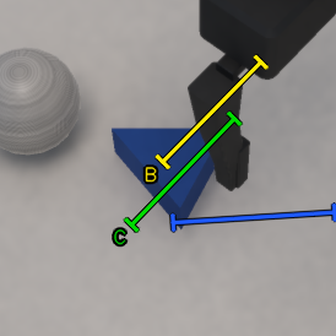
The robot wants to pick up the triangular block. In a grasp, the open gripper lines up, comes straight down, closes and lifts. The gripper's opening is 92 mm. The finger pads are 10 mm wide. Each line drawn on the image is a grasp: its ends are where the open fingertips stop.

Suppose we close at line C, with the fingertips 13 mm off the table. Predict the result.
It's held firmly, and lifts cleanly.
